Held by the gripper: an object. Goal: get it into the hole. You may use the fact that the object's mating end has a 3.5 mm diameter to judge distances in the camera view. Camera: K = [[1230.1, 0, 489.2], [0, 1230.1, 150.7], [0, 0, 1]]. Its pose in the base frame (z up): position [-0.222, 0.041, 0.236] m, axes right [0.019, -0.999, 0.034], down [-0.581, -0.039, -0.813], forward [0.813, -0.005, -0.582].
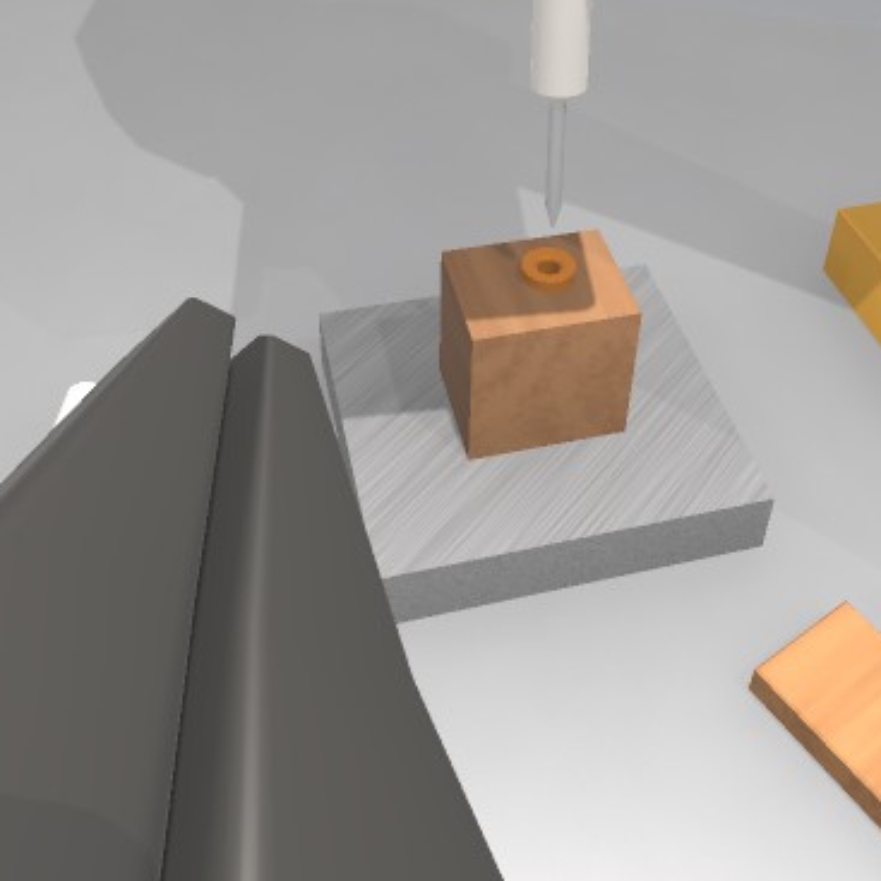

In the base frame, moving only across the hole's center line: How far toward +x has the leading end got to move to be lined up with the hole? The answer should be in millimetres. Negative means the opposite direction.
3
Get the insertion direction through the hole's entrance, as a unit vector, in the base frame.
[0.00, 0.00, -1.00]
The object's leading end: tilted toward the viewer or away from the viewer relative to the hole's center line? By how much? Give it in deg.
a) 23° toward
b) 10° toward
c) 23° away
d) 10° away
b
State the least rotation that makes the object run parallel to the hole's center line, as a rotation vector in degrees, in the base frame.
[1, -10, 0]
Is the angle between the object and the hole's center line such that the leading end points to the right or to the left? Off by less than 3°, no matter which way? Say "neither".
neither
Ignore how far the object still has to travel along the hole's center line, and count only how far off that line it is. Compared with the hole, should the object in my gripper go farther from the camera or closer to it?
It should go farther from the camera.
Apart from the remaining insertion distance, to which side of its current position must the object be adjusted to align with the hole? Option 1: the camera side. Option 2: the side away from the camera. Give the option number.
2
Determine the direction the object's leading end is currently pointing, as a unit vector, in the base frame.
[-0.17, -0.02, -0.99]
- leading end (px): [552, 227]
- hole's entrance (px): [548, 264]
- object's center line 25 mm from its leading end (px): [557, 121]
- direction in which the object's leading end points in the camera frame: [-0.01, 0.90, 0.44]
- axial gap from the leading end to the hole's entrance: 13 mm
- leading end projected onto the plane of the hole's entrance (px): [548, 272]
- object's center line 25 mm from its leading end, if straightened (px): [560, 131]
